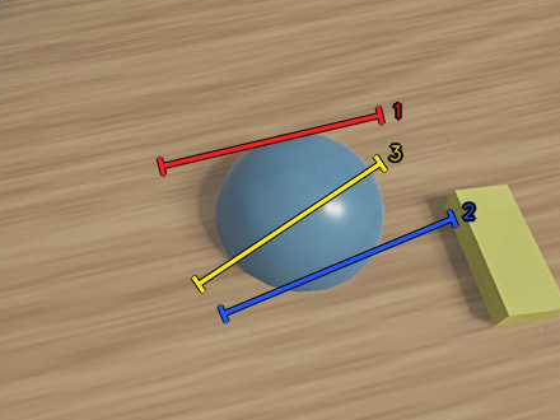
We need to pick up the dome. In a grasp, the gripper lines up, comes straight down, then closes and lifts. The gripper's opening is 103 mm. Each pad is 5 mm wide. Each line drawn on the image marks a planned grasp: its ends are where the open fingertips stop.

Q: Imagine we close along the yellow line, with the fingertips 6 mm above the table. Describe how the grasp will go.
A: It's held firmly, and lifts cleanly.
